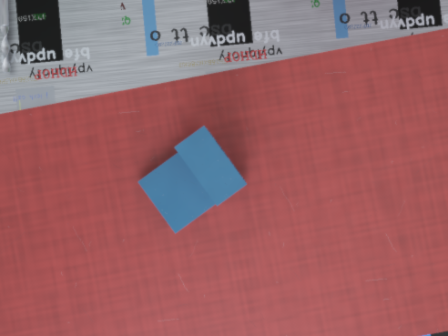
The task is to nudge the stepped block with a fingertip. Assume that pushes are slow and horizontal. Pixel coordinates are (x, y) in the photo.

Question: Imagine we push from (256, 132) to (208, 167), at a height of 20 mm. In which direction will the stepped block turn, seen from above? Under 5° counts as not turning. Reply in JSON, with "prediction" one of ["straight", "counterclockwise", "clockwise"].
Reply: {"prediction": "straight"}
